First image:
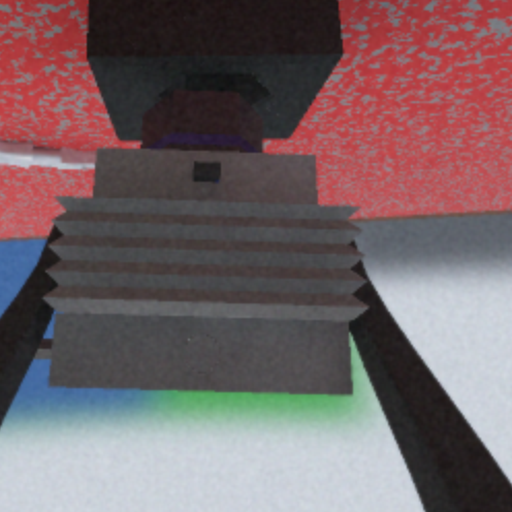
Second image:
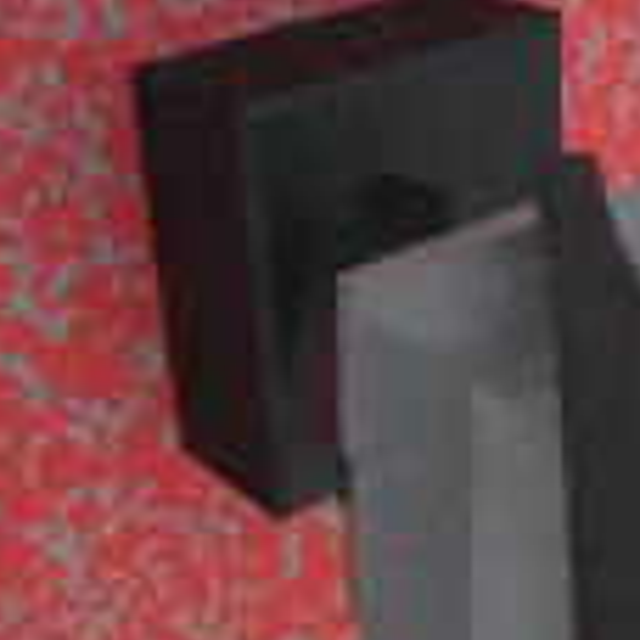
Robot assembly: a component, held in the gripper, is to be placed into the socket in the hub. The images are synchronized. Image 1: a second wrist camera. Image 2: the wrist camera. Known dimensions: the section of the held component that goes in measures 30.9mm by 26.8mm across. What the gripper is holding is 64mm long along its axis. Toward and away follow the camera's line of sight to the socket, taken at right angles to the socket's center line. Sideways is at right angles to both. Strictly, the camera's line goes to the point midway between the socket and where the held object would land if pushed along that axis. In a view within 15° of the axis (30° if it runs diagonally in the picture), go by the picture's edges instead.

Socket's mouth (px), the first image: [214, 97]
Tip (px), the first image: [203, 113]
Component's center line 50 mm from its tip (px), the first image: [198, 315]
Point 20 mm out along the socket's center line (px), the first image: [216, 167]
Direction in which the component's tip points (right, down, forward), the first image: [0.03, -0.96, 0.28]
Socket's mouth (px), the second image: [386, 276]
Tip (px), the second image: [379, 340]
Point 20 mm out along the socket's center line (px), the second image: [487, 325]
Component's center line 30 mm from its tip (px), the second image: [539, 445]
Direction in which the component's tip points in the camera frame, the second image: [-0.64, -0.31, 0.70]
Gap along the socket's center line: 8.0 mm
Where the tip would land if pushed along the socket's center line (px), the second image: [342, 320]
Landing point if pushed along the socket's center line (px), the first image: [202, 85]
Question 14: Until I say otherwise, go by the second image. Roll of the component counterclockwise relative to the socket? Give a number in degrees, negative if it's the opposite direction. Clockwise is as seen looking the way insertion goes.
-1
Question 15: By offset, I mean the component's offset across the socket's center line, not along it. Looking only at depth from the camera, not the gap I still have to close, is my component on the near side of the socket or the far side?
It's on the near side.
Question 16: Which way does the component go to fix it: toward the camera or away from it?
Away from the camera, 3.6 mm.
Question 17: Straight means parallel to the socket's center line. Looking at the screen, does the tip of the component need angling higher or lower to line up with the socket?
Lower
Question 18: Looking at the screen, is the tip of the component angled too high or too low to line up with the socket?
Too high
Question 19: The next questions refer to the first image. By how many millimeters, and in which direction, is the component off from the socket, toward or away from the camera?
8.3 mm toward the camera
